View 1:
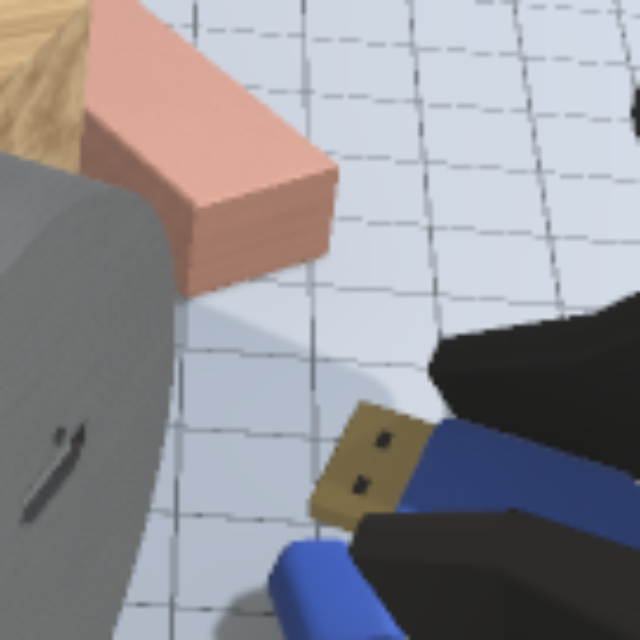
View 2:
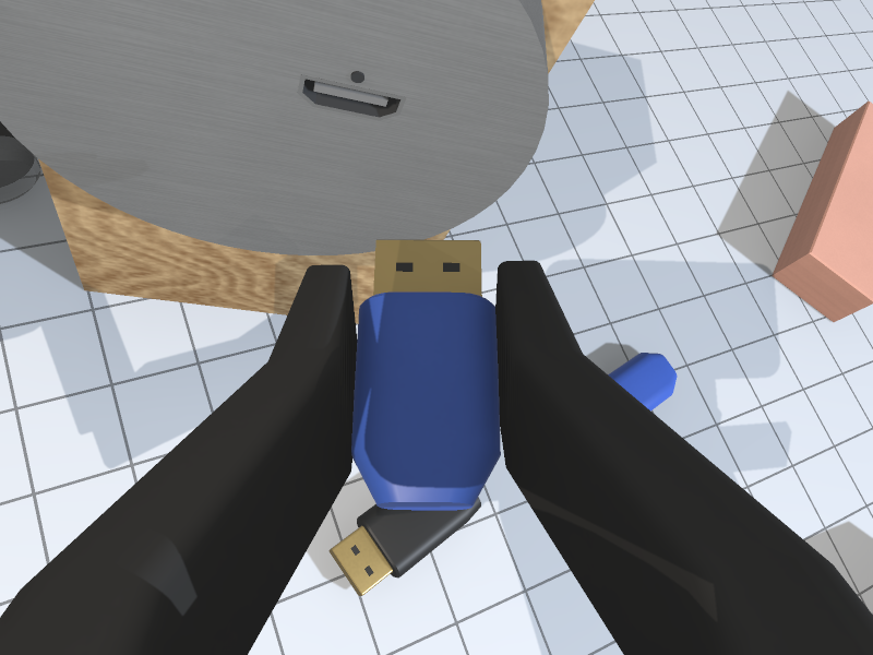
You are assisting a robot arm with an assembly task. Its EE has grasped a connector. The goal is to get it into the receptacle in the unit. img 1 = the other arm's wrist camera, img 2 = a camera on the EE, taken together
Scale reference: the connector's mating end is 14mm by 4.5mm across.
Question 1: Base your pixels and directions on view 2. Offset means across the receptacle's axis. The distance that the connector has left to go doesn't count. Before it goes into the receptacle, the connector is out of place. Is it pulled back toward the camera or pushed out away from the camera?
Pulled back

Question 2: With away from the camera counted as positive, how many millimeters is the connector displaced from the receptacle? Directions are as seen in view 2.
-1 mm

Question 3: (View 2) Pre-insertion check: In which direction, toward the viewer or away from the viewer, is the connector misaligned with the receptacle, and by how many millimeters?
Toward the viewer, 1 mm

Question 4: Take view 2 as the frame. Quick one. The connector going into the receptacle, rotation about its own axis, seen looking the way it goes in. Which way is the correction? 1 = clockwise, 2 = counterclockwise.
1

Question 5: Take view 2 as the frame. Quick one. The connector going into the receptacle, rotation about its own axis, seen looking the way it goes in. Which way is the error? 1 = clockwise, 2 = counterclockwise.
2

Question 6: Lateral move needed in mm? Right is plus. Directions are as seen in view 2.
-12 mm

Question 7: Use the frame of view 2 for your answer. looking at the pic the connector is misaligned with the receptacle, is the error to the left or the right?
to the right

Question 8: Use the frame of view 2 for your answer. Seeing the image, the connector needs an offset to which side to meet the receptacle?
The left
